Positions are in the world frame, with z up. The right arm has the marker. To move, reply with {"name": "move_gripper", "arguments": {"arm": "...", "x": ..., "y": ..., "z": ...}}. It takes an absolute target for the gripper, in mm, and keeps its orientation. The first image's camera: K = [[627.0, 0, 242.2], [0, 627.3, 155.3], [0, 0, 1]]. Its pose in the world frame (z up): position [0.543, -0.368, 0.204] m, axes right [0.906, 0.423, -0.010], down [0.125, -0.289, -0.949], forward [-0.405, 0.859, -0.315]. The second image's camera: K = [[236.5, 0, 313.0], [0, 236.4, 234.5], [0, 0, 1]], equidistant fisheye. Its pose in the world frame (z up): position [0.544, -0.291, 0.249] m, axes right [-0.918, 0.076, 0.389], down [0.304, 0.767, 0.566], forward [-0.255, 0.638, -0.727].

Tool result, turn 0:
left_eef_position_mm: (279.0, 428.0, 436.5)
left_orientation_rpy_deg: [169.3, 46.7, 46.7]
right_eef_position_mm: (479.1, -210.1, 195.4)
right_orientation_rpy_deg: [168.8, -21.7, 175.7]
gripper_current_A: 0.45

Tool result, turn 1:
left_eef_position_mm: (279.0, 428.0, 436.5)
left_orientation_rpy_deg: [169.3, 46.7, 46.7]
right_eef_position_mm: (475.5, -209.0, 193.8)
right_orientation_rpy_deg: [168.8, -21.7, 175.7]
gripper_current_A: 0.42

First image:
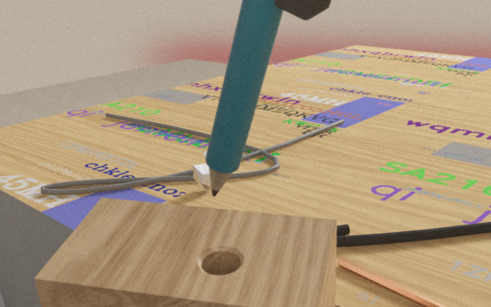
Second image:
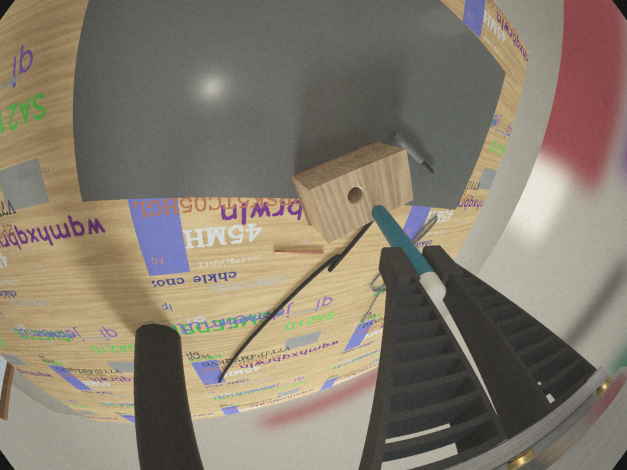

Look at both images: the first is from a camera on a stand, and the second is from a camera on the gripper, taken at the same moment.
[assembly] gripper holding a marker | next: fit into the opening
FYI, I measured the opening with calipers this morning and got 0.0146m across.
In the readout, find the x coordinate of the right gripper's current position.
475.5 mm
